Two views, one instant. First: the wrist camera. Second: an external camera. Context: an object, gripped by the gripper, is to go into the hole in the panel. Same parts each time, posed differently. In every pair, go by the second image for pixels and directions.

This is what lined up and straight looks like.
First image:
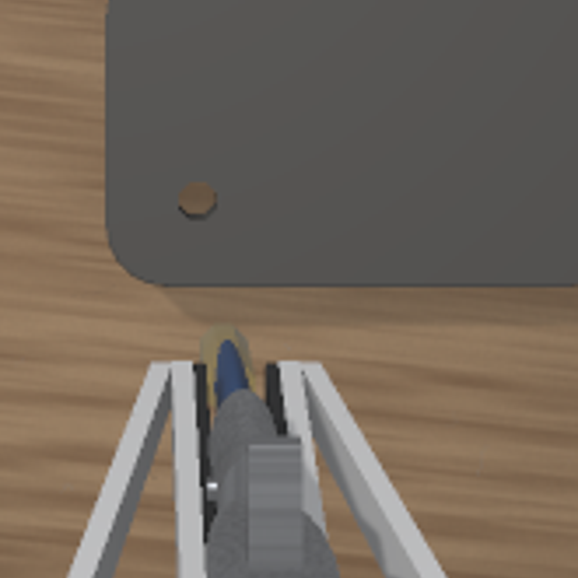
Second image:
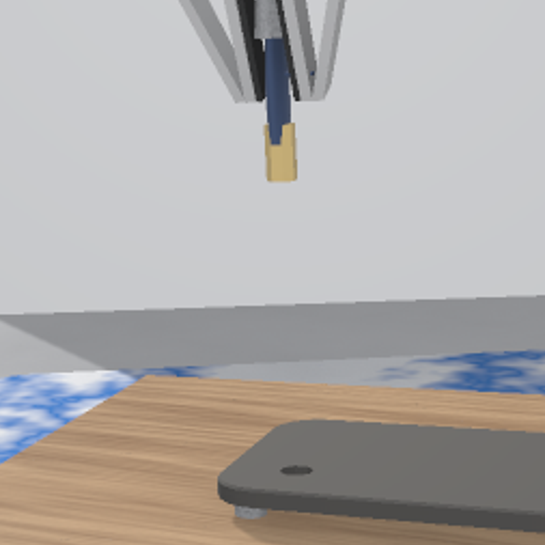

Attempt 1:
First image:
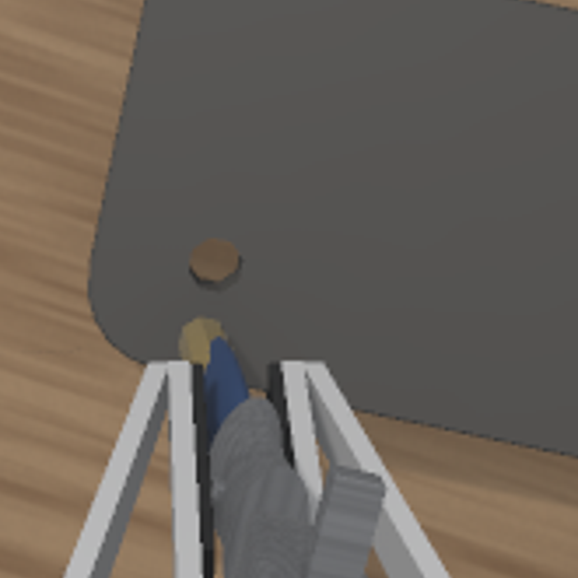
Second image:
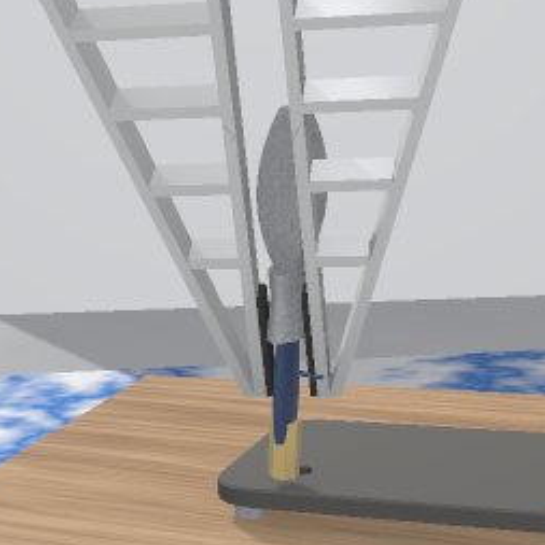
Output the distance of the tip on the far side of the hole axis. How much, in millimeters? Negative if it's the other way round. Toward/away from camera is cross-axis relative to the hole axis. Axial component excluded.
-6.2
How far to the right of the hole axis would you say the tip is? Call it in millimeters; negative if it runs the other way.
-2.0
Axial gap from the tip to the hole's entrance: 1.2 mm

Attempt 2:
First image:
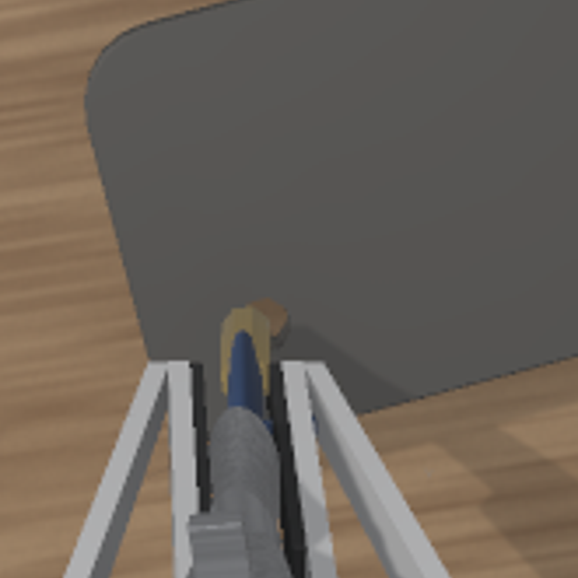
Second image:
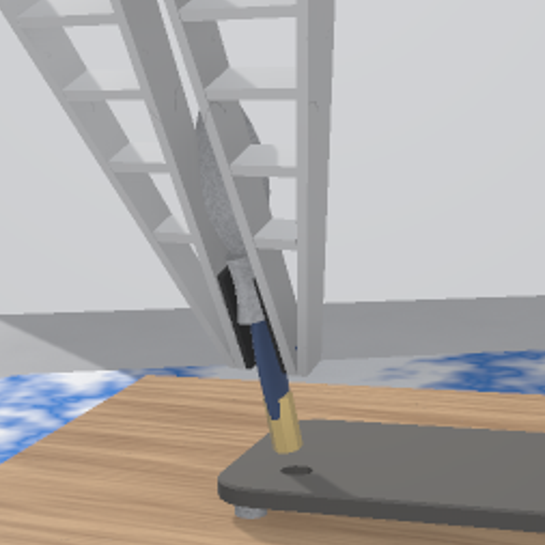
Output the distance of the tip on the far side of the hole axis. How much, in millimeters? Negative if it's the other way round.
1.8
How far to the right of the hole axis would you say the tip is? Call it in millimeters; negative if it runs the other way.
-1.1
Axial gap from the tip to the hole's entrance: 3.0 mm

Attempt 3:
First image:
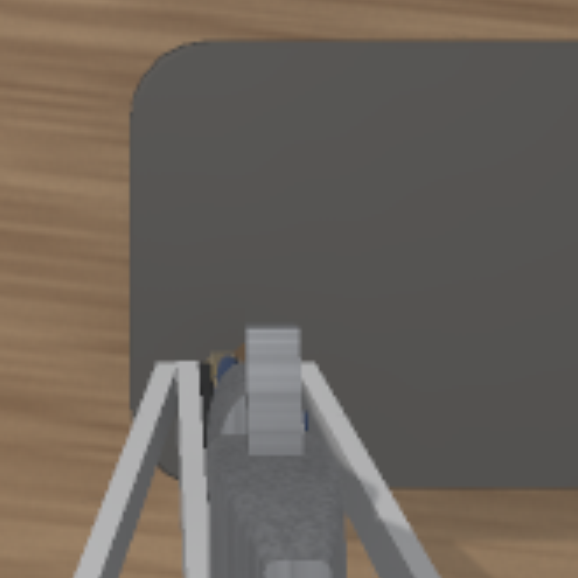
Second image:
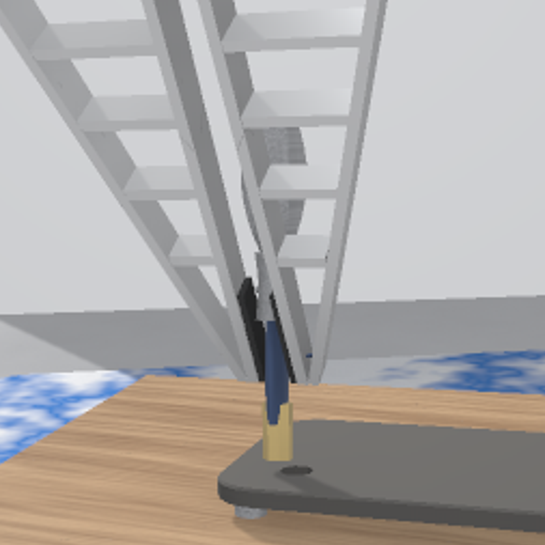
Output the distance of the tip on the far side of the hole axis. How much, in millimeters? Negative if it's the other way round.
0.9
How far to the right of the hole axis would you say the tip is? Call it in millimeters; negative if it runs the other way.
-2.8
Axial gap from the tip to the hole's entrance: 1.7 mm
